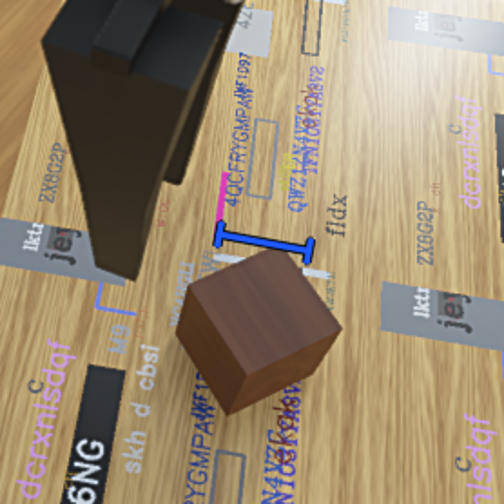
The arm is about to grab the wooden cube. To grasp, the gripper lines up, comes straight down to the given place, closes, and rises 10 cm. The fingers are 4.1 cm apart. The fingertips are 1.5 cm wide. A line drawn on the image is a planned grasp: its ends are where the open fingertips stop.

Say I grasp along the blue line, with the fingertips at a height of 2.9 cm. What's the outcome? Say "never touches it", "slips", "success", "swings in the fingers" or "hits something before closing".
never touches it
